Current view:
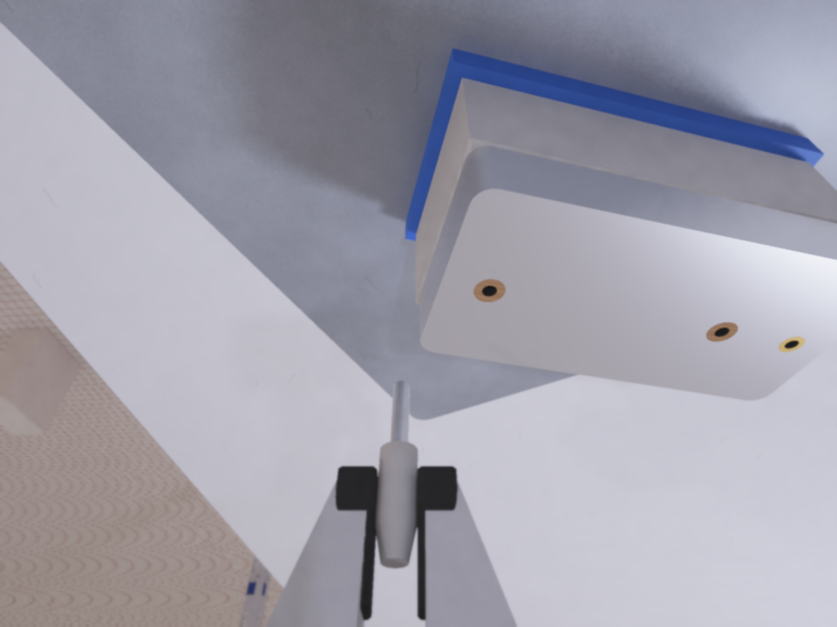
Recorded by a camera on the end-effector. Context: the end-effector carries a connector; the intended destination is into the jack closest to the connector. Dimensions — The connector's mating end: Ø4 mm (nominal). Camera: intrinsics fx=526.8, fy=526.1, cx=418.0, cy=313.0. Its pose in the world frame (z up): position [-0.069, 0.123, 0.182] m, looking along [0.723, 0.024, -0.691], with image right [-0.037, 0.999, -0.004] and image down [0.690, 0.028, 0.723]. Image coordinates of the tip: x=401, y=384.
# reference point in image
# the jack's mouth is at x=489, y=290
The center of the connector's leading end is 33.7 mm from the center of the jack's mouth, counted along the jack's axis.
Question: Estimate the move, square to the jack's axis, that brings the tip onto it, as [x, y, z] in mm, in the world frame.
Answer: [0.1, 24.4, 0.0]

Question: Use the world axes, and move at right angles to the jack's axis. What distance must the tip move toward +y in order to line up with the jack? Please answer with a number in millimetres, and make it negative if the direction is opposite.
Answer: 24.4

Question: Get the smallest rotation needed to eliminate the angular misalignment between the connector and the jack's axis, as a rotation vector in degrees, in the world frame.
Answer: [0, 1, 0]

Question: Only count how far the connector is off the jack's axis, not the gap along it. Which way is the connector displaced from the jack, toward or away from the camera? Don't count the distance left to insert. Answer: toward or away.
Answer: toward

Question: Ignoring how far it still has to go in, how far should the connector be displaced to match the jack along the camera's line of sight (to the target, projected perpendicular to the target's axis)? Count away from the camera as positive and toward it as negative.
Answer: +2.8 mm

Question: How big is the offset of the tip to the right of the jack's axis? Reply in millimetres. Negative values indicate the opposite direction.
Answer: -24.2

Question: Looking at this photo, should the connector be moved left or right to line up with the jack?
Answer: It should be moved right.

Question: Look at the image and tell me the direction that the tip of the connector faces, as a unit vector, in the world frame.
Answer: [0.01, 0.01, -1.00]

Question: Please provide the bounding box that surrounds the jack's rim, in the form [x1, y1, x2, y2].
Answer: [481, 285, 497, 296]

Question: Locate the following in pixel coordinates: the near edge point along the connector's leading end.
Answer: x=401, y=380

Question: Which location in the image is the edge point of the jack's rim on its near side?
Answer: x=489, y=285

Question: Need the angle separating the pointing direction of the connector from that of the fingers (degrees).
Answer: 1.4°

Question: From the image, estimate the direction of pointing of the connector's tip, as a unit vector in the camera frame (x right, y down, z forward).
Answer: [0.01, -0.71, 0.70]

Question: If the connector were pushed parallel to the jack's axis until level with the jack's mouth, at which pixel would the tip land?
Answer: x=404, y=288
